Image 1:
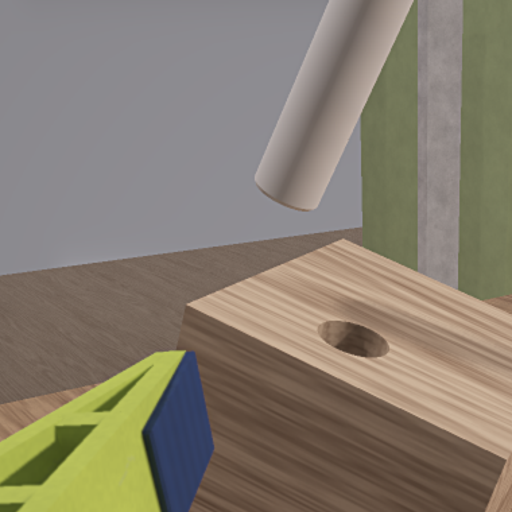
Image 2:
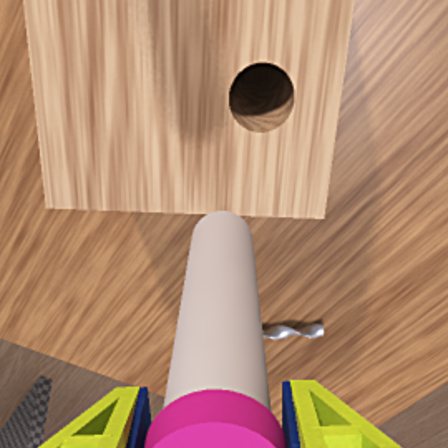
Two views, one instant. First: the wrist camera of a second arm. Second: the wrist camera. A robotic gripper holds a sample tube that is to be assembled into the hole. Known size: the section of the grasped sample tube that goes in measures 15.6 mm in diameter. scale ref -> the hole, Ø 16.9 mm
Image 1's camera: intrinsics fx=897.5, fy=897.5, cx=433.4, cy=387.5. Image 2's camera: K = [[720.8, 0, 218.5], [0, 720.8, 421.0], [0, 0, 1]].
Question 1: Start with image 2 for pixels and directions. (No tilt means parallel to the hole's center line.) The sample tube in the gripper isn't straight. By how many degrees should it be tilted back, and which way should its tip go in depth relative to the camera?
9.3°, tip toward the camera
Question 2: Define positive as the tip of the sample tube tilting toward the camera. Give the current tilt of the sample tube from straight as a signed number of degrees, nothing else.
-9.3
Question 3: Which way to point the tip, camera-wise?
Toward the camera.
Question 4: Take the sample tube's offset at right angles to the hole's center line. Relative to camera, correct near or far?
Near
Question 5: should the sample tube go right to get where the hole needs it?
yes
